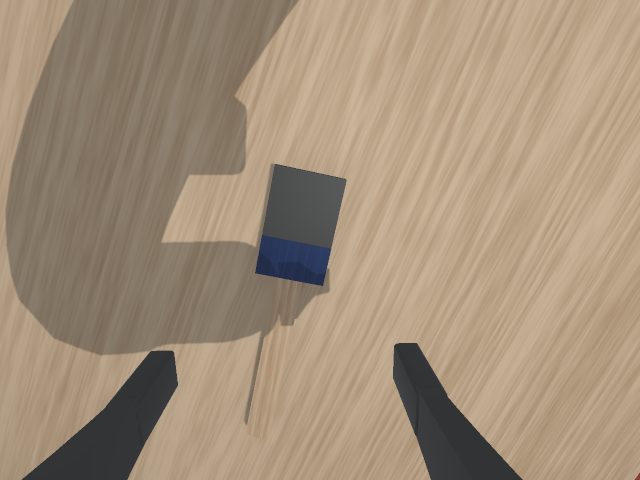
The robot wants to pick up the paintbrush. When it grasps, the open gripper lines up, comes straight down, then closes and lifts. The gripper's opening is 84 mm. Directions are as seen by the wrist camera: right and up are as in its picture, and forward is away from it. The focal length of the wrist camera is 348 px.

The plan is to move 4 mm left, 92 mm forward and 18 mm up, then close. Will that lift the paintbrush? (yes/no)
no
